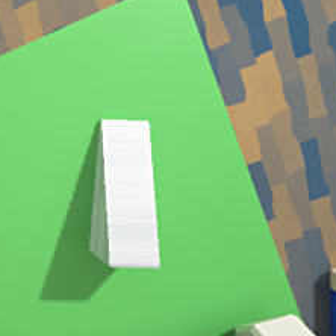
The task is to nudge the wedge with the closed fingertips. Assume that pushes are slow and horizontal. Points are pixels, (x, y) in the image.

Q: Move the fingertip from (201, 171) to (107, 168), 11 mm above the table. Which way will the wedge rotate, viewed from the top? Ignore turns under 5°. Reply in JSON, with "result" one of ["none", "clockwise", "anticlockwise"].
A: {"result": "anticlockwise"}

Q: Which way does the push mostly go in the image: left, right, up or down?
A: left
